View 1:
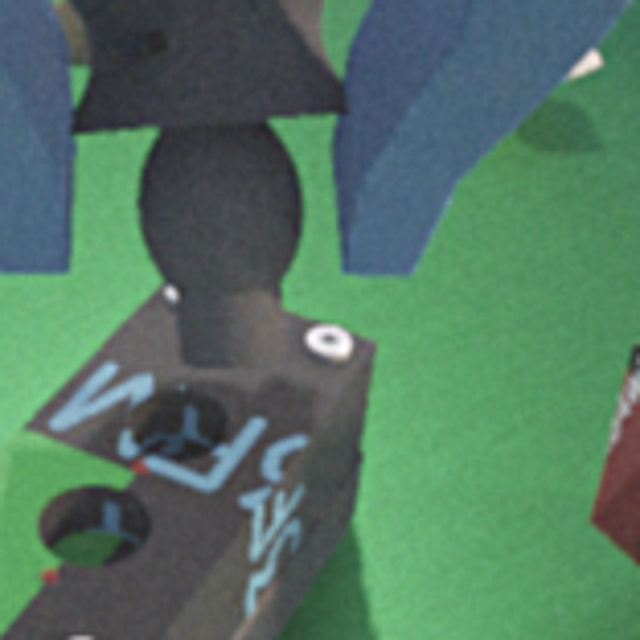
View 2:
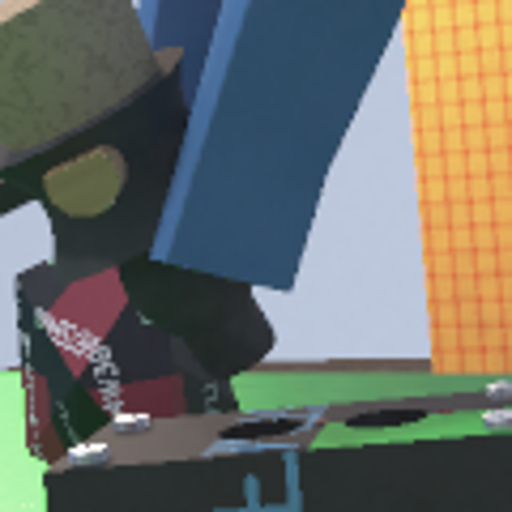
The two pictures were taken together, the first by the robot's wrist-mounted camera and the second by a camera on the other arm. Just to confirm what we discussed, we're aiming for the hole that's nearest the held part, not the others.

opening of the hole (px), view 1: (177, 424)
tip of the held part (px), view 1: (233, 358)
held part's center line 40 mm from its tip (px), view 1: (205, 38)
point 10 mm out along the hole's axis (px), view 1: (178, 365)
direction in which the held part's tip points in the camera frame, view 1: [0.09, 0.93, 0.34]
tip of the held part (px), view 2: (242, 356)
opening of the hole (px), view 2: (260, 429)
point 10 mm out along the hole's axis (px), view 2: (255, 368)
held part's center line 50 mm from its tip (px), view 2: (85, 107)
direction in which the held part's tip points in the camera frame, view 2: [0.44, 0.85, 0.30]
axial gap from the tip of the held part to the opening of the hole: 1.12 cm
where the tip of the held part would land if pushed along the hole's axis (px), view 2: (248, 422)
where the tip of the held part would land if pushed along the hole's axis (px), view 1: (229, 424)

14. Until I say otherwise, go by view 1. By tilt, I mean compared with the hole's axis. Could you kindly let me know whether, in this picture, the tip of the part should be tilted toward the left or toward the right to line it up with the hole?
The tip should be tilted toward the left.

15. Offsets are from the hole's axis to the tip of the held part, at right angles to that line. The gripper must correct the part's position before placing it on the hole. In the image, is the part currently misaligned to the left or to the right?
To the right

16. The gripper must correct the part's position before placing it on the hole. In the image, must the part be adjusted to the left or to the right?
To the left

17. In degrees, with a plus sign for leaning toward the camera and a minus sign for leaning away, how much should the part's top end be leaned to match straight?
+28°

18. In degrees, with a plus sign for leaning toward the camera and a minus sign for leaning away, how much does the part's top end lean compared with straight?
-28°
